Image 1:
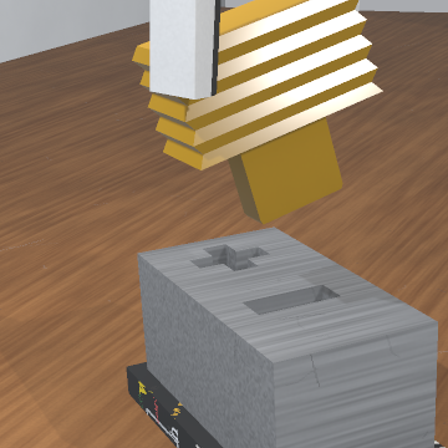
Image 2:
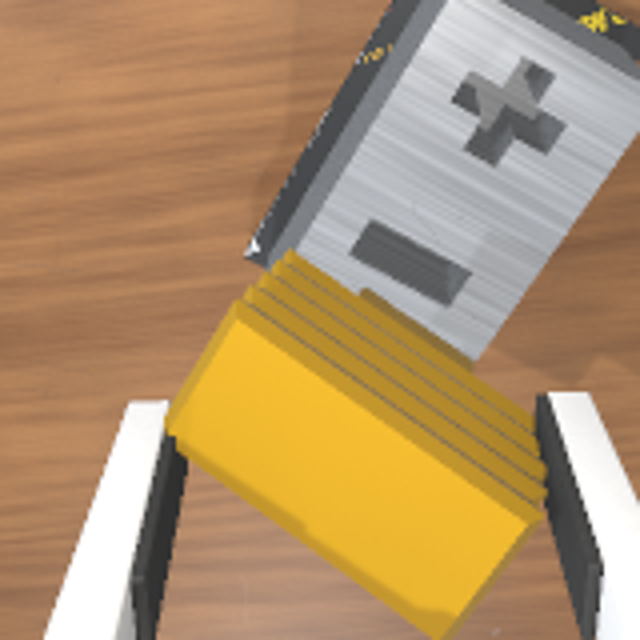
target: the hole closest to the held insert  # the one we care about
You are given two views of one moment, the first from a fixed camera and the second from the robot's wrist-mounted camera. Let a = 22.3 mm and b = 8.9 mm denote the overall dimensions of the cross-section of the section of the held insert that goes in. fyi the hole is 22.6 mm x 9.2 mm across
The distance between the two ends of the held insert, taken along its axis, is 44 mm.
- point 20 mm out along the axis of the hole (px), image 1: (289,221)
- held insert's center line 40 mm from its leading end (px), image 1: (247,35)
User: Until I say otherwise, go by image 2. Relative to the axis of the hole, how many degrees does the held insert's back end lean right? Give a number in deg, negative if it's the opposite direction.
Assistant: -11
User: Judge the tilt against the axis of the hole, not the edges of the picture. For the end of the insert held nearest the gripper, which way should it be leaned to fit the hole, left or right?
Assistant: right
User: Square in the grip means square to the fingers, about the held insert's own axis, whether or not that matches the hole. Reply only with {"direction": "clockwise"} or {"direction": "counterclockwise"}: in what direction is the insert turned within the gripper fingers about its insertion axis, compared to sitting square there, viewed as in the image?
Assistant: {"direction": "clockwise"}
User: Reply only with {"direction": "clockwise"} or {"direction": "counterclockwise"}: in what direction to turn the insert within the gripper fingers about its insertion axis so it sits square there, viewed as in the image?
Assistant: {"direction": "counterclockwise"}
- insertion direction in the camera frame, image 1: [0.03, 0.91, 0.41]
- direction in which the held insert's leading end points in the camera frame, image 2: [0.25, -0.14, 0.96]
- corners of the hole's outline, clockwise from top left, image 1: (241,302), (322,284), (341,296), (258,315)
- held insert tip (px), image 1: (294,202)
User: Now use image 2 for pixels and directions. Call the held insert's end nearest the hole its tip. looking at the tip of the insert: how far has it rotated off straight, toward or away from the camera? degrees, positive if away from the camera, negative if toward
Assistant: +9°
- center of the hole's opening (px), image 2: (410,263)
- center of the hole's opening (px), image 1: (291,299)
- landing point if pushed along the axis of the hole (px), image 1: (297,301)
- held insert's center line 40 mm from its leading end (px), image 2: (346,462)
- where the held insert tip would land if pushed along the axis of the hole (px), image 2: (407,272)
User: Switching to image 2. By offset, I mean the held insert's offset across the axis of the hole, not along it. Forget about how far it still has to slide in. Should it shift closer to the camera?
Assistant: Yes
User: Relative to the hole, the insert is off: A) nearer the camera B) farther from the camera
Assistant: B
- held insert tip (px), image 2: (406,342)
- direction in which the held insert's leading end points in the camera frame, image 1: [0.26, 0.85, 0.46]
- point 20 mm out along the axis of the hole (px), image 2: (410,317)
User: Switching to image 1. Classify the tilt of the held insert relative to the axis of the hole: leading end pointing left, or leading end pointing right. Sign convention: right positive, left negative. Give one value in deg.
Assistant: 14
